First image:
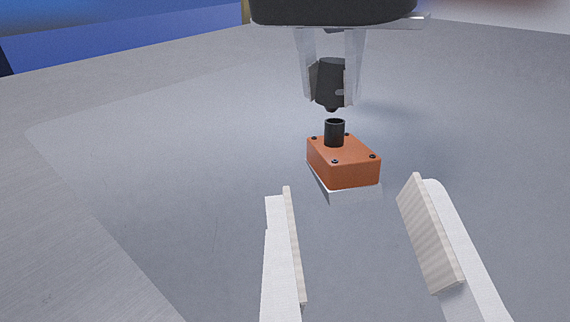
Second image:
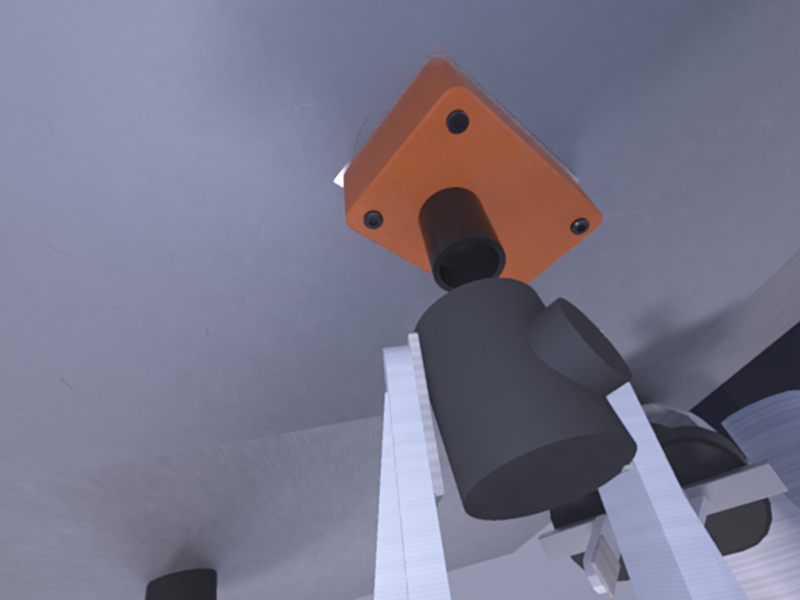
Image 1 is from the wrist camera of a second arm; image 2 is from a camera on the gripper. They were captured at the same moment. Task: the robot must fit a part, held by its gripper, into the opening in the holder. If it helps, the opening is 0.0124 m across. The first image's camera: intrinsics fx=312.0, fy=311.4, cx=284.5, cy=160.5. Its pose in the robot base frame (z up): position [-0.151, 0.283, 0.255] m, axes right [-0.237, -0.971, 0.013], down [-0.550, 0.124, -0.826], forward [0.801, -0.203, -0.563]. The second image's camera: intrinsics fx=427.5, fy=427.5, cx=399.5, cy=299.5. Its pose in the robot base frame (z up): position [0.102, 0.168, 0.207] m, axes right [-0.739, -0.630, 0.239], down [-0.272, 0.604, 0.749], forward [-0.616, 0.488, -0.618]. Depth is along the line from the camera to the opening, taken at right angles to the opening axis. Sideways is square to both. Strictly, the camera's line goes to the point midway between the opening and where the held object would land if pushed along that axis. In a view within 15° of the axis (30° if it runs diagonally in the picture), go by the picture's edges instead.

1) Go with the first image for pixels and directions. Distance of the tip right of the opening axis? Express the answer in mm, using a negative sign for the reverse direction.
-3.3
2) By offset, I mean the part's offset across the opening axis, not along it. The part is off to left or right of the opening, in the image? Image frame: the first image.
Left
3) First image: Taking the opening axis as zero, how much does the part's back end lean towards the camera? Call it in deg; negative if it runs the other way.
1.4
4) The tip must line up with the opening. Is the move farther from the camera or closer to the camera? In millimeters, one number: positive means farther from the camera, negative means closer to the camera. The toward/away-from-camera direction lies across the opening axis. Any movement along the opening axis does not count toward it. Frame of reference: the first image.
1.2
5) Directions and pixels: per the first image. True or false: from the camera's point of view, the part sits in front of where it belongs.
True
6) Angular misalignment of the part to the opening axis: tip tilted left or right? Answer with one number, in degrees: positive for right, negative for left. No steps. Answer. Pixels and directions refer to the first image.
-5.0
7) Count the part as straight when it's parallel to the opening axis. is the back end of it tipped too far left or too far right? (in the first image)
right
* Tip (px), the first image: (330, 111)
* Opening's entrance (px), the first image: (334, 120)
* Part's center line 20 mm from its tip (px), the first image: (334, 83)
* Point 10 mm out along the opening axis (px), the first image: (335, 107)
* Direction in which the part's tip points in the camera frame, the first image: [-0.06, 0.88, 0.47]
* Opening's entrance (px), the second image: (469, 267)
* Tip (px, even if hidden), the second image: (465, 304)
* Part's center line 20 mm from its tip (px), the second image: (505, 388)
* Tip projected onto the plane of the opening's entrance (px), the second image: (456, 277)
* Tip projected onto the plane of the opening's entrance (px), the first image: (330, 121)
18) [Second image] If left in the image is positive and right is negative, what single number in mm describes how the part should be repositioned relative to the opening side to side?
-3.1 mm
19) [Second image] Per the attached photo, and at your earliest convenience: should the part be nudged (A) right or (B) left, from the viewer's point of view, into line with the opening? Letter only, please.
A
